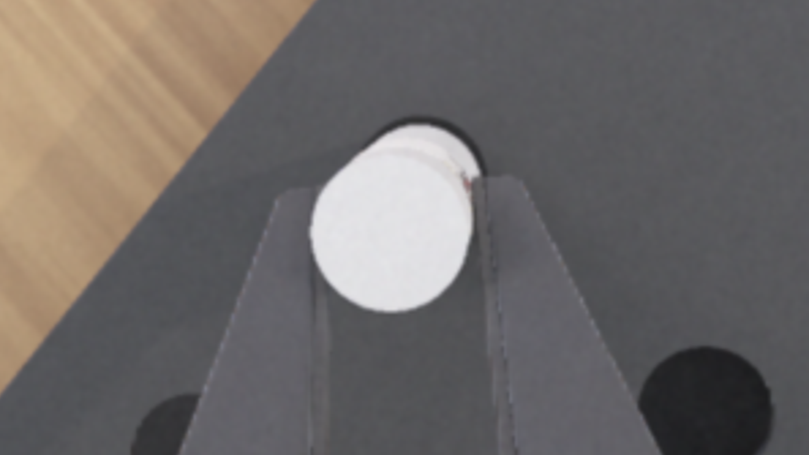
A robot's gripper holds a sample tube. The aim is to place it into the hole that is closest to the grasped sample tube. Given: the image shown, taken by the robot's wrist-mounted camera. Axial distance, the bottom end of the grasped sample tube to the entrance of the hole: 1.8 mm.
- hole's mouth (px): [420, 183]
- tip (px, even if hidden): [419, 186]
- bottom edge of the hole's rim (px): [420, 250]
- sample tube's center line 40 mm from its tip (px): [389, 232]
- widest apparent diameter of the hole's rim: 135 px
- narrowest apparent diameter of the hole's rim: 134 px
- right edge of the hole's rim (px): [488, 183]
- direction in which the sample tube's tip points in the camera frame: [0.12, -0.03, 0.99]
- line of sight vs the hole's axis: 5°
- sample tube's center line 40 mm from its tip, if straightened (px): [408, 229]
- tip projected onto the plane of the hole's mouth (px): [420, 184]
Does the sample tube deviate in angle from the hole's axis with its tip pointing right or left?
right
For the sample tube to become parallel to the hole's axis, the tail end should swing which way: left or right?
right
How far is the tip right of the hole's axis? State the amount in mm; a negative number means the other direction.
0.0
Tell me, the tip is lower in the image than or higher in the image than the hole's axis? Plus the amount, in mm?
lower, 0.2 mm
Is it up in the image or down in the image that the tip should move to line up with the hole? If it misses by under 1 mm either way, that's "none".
none
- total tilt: 2°
